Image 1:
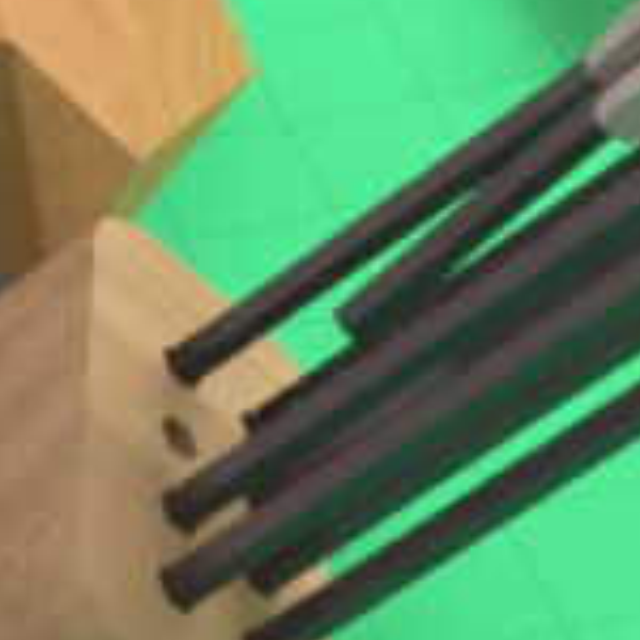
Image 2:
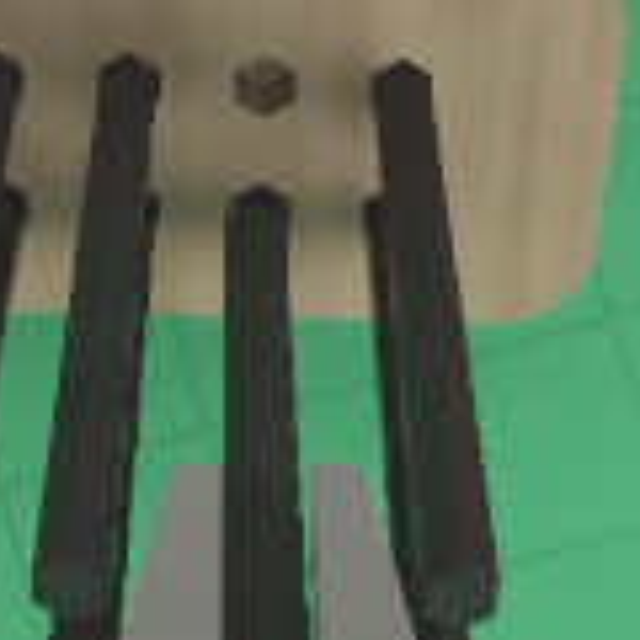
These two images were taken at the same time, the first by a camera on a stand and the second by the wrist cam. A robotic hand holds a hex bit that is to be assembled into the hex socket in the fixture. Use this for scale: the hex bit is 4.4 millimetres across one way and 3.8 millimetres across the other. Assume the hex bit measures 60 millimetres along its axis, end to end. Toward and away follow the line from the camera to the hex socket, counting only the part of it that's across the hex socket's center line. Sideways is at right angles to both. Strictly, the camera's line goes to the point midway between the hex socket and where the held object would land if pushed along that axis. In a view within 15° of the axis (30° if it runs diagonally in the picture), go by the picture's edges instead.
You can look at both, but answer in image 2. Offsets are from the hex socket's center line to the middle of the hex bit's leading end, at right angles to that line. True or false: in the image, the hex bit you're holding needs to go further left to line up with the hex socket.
False

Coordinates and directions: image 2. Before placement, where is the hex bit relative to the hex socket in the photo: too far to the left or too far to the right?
It's too far to the left.

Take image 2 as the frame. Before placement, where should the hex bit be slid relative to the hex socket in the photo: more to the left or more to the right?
It should be slid more to the right.

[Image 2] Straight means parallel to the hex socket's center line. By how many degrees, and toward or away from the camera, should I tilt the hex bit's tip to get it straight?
5 degrees, toward the camera.

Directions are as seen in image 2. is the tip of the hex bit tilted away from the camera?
yes

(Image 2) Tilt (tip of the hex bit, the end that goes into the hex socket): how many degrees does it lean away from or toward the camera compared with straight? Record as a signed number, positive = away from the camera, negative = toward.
5°
